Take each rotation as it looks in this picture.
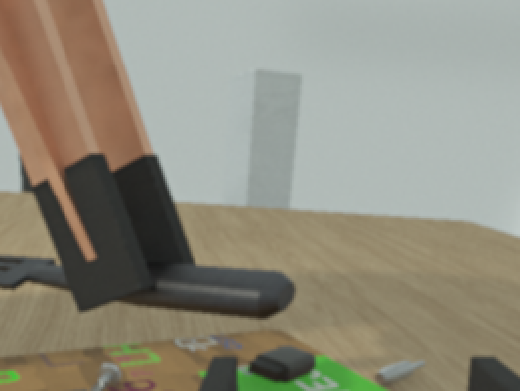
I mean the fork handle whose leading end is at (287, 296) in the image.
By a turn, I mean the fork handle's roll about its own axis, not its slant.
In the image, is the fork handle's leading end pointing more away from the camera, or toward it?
toward

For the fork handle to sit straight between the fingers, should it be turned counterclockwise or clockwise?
clockwise

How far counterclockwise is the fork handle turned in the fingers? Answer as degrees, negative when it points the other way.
16.3
